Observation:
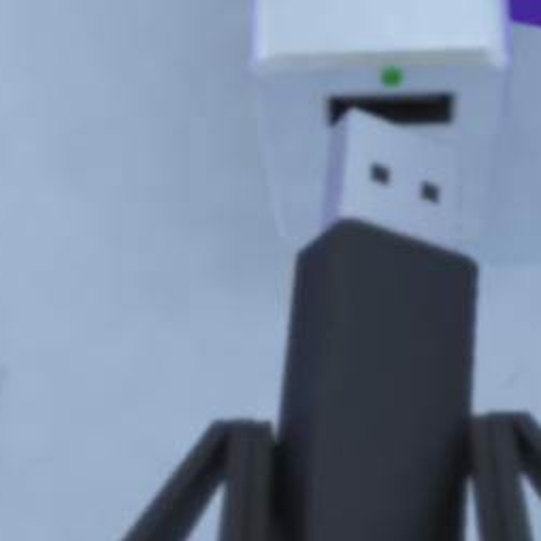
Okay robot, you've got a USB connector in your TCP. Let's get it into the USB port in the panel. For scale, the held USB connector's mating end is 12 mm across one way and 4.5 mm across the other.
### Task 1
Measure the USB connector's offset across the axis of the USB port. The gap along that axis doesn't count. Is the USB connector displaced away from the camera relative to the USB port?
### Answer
No

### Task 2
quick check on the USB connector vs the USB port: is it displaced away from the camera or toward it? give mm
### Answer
toward the camera, 4.4 mm

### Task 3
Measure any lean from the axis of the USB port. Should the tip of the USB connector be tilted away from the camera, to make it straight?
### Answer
Yes

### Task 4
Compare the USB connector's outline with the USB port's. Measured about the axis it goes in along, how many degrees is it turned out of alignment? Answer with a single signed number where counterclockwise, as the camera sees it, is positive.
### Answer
-30.5 degrees

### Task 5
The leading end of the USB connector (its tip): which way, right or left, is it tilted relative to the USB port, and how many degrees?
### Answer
Right, 6.1°

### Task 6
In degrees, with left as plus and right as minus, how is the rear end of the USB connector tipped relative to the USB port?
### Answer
+6.1°

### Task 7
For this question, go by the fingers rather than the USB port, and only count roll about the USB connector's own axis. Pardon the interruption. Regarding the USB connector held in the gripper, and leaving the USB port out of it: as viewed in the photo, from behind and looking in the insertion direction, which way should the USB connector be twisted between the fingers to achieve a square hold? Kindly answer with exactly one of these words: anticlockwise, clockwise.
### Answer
anticlockwise

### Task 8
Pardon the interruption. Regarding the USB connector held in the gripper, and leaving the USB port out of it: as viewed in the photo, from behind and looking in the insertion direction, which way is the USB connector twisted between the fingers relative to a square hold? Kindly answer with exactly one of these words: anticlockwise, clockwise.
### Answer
clockwise

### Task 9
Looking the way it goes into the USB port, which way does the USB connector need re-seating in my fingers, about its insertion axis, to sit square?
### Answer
Counterclockwise
